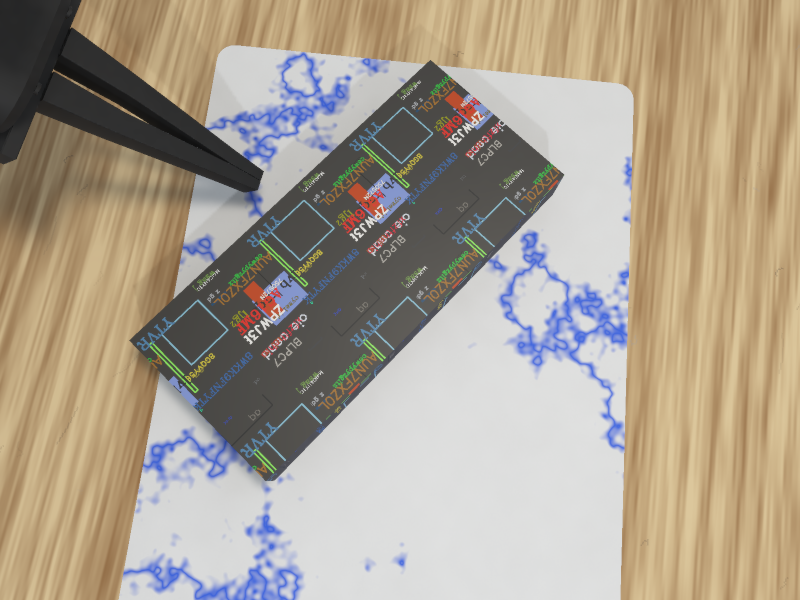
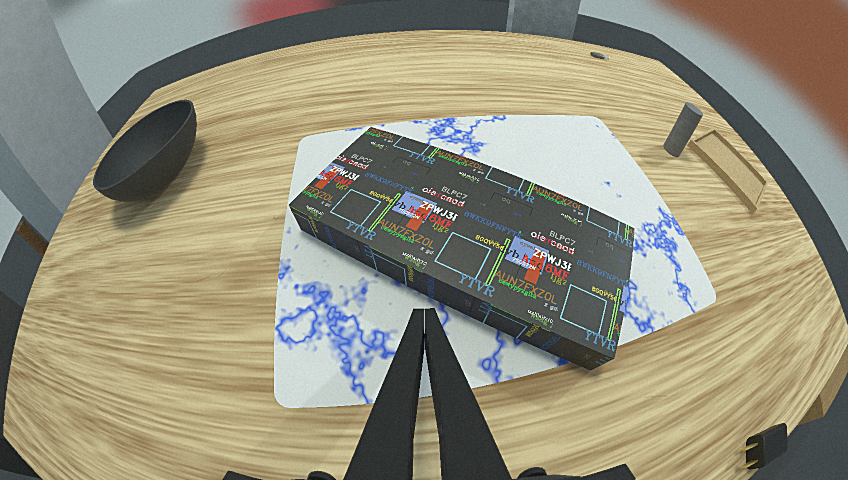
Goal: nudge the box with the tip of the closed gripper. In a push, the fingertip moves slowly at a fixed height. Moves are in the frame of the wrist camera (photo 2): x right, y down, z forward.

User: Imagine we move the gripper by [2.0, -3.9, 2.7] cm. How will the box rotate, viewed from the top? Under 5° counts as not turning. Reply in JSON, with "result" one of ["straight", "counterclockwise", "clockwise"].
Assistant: {"result": "straight"}
